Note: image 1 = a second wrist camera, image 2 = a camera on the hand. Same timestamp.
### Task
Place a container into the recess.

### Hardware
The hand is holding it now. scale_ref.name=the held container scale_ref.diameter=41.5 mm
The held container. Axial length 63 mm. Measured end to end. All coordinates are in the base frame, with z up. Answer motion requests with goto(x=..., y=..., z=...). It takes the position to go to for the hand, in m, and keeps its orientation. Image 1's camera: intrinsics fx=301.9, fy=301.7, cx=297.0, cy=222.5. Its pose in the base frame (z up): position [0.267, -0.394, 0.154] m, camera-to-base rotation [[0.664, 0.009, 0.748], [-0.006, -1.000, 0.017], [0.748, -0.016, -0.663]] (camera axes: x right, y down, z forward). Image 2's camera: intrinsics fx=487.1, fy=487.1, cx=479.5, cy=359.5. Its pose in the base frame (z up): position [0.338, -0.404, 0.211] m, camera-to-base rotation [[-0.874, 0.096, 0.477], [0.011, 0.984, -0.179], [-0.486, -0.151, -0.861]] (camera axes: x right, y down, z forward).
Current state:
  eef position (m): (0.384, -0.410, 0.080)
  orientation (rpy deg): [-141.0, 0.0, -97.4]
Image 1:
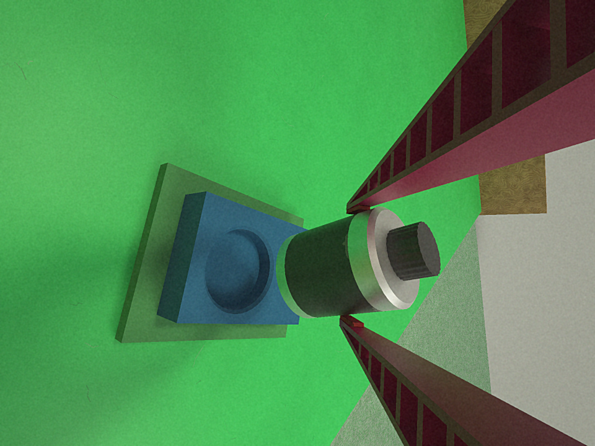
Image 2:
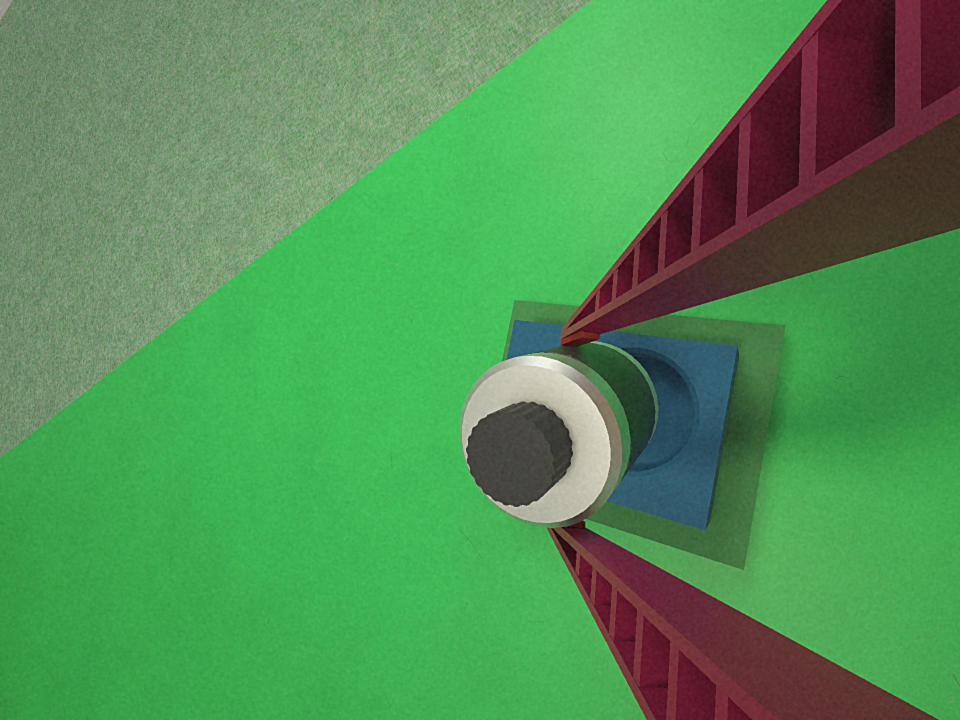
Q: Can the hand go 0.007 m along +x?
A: goto(x=0.391, y=-0.410, z=0.080)

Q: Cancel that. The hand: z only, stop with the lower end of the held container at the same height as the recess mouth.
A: goto(x=0.384, y=-0.410, z=0.034)
